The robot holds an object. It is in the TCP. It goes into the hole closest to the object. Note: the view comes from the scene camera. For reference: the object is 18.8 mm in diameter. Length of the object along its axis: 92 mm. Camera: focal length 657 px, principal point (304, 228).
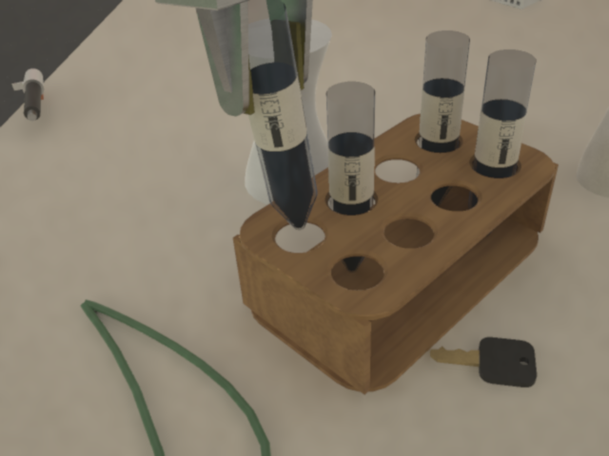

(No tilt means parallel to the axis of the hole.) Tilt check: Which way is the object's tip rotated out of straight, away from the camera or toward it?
The tip is rotated 5° away from the camera.
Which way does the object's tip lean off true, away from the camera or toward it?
Away
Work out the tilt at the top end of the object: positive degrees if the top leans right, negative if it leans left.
-5°
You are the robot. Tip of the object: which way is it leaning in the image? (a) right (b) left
a
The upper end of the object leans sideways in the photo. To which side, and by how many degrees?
Left, 5°
